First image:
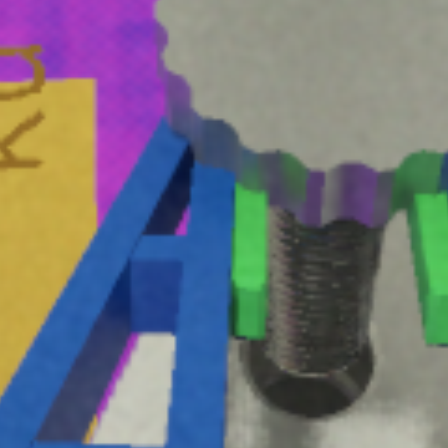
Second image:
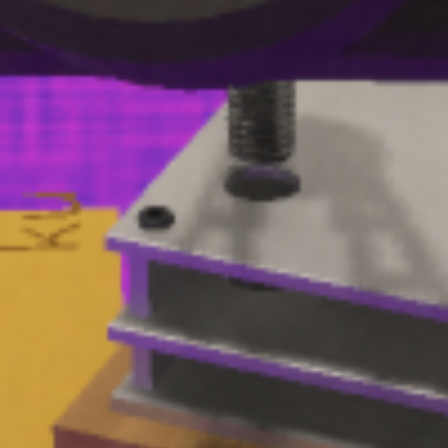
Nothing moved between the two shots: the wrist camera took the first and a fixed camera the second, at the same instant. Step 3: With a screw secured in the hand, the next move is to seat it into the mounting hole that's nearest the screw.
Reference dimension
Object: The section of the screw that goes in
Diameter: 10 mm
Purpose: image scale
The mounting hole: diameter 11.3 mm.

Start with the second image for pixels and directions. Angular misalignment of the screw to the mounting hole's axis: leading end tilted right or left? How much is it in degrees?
0 degrees
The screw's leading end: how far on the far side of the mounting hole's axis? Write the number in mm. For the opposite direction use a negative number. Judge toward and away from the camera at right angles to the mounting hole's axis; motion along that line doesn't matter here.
1
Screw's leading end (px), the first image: (311, 326)
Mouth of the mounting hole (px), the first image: (311, 353)
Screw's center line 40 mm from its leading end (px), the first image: (337, 63)
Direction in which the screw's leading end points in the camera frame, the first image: [0.02, 0.62, 0.79]
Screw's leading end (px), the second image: (261, 153)
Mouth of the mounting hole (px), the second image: (262, 179)
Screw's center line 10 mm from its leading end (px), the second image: (261, 92)
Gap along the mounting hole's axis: 4 mm
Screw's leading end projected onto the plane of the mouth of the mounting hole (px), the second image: (261, 177)
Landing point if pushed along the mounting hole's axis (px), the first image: (309, 346)
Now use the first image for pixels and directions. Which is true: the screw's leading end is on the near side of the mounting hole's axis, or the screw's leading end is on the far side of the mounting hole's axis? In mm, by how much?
Far side, 1 mm
